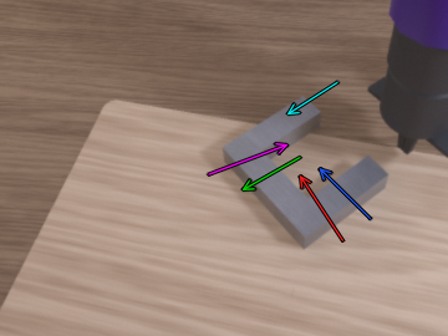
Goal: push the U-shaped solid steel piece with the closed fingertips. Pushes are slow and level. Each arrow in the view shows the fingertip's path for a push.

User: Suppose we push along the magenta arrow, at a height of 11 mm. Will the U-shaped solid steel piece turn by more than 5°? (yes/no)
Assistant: yes
